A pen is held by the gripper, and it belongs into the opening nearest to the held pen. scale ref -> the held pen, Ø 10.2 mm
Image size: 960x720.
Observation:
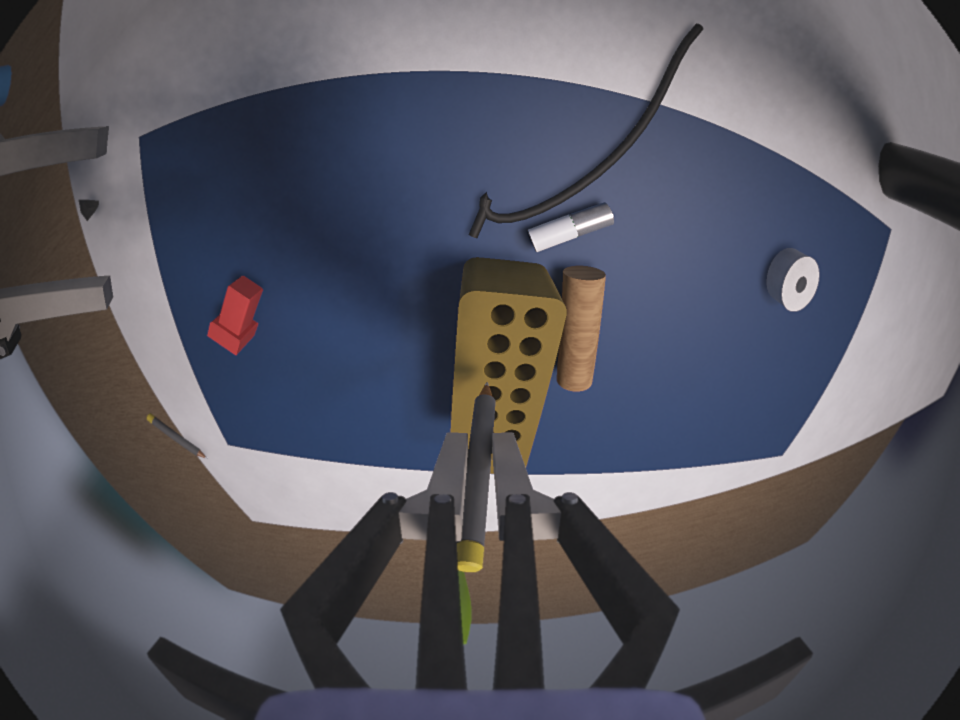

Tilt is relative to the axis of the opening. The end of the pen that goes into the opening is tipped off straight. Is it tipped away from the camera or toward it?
toward
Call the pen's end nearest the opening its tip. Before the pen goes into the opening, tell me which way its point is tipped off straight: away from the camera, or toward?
Toward
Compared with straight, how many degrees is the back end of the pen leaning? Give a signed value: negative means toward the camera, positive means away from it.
+5°
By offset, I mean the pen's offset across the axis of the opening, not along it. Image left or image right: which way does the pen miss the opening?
Image left
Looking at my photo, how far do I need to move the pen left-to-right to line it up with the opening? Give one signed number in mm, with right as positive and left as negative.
+4.3 mm
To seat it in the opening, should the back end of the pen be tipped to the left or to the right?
right
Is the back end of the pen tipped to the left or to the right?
left
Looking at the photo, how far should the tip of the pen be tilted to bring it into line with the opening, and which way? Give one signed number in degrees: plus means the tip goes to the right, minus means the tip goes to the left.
-5°
